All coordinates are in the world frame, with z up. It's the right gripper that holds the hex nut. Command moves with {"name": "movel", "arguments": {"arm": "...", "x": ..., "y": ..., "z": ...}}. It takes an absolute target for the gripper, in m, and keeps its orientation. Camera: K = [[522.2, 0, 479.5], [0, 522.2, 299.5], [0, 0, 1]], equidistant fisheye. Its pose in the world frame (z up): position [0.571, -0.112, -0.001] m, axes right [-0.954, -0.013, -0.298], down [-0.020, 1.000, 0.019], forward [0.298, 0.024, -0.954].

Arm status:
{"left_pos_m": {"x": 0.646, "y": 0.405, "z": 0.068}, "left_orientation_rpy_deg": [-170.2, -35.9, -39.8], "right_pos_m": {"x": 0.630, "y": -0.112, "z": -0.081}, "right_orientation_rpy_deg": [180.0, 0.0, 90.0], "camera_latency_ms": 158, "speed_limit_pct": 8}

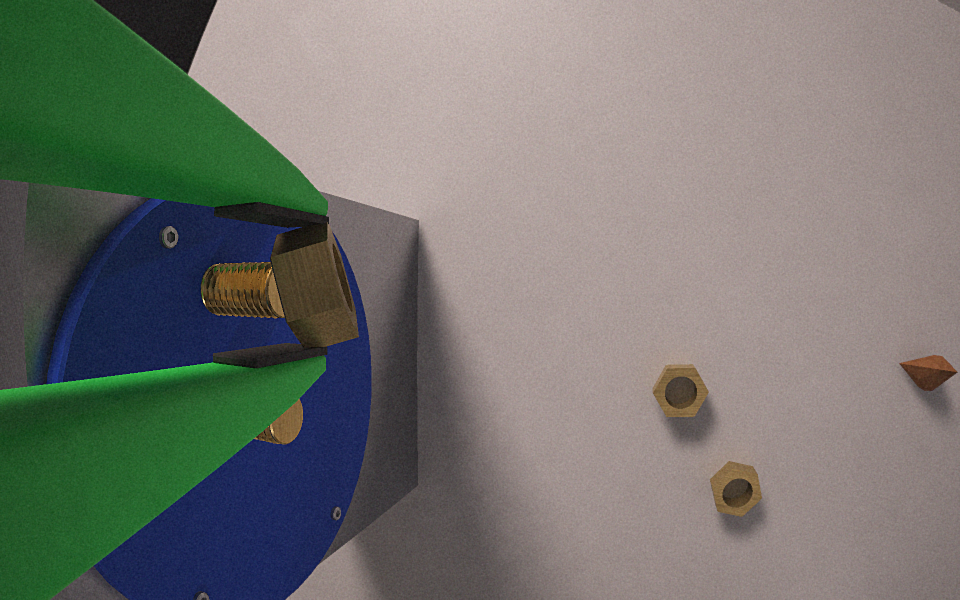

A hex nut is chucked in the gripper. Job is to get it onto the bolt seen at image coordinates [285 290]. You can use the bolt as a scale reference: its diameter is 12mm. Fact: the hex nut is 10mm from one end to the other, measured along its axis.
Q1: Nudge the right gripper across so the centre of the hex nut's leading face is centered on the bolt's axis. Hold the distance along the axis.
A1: {"name": "movel", "arguments": {"arm": "right", "x": 0.630, "y": -0.112, "z": -0.091}}

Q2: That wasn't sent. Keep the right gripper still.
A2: {"name": "movel", "arguments": {"arm": "right", "x": 0.630, "y": -0.112, "z": -0.081}}
